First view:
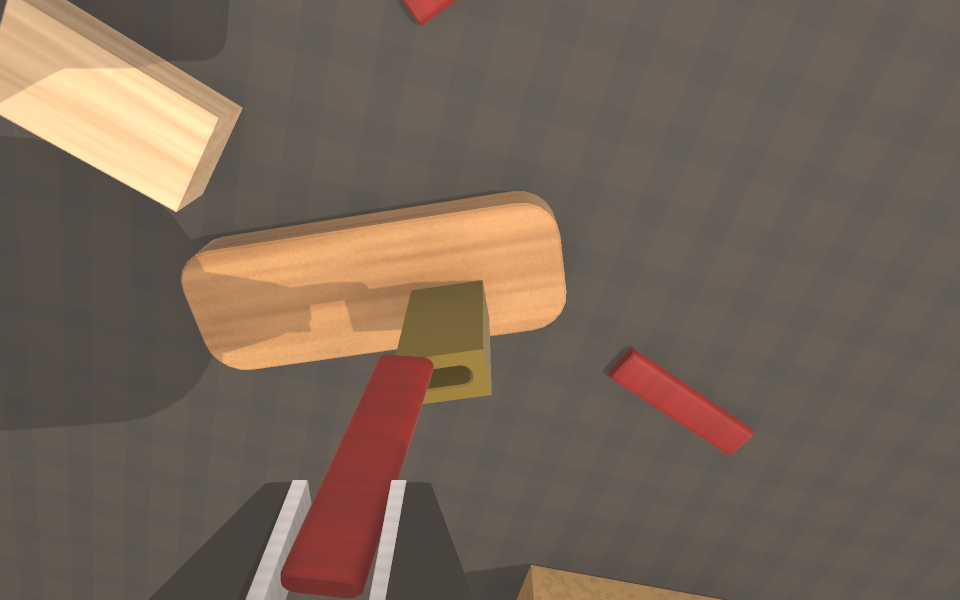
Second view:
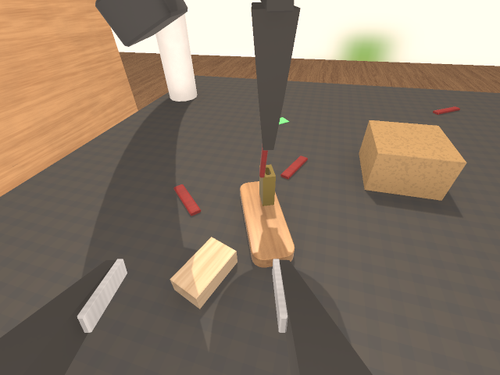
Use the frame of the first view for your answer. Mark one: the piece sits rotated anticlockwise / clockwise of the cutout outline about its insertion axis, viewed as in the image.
clockwise

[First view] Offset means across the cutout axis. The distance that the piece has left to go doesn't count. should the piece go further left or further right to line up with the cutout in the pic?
further right

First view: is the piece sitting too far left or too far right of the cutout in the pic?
too far left

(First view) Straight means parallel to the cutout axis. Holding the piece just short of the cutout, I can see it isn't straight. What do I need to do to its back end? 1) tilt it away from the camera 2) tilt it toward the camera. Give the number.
2

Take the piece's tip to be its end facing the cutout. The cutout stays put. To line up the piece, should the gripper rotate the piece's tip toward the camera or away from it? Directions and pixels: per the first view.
Rotate the tip 6° away from the camera.

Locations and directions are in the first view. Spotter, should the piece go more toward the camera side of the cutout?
No

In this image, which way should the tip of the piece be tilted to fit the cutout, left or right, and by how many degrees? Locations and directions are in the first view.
Left, 6 degrees

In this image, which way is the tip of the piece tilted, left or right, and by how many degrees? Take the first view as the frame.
Right, 6 degrees

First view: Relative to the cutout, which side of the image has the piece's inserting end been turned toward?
Right
